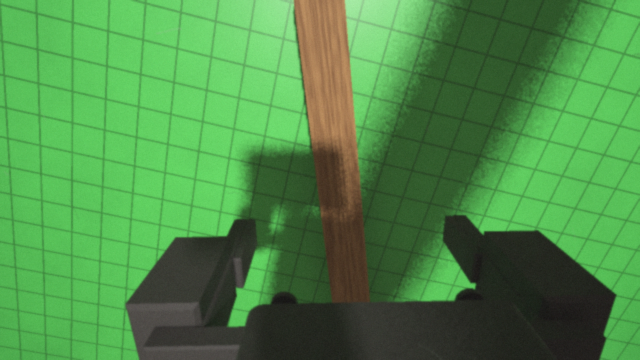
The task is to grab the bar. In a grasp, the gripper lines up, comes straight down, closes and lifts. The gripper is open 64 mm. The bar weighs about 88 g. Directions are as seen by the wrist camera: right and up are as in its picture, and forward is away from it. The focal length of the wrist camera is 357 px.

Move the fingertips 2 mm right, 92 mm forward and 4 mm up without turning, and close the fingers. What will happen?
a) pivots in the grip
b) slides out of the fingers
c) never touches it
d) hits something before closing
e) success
c

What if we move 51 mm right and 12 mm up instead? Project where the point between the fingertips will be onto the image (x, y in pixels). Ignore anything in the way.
(498, 193)

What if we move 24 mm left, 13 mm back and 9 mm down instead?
(274, 263)
